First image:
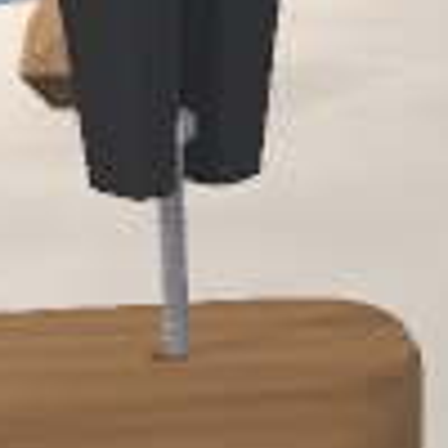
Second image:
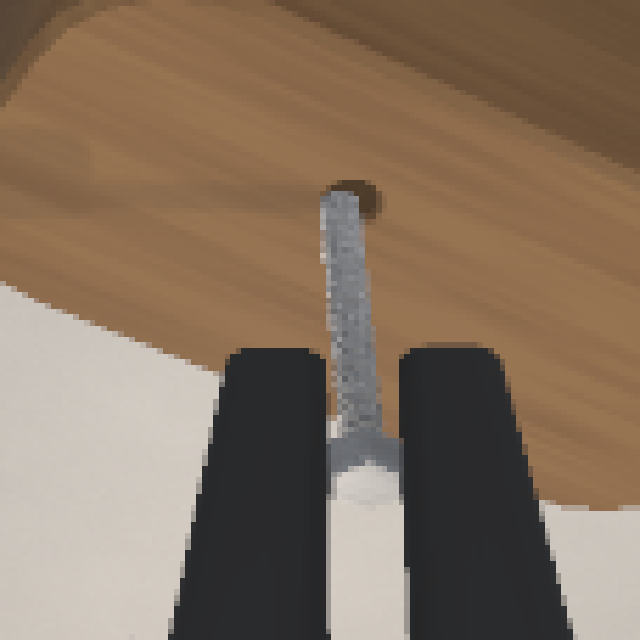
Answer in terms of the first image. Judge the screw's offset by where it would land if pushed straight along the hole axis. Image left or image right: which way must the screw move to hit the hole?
Image left
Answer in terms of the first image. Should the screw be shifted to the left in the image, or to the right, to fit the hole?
It should be shifted to the left.
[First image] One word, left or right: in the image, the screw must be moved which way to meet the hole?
left
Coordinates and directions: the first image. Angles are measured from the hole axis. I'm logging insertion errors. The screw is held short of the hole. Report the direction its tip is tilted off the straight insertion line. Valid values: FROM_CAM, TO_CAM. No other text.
FROM_CAM
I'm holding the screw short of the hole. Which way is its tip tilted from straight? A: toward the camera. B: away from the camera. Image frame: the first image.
B
